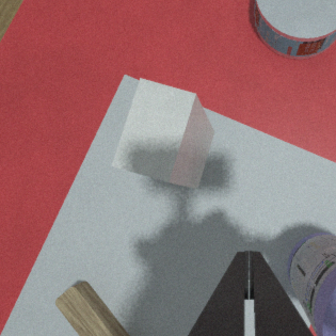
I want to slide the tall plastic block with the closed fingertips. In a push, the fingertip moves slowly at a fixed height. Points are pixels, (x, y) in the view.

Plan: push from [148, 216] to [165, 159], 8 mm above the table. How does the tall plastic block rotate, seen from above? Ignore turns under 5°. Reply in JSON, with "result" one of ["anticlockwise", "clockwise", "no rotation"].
{"result": "clockwise"}
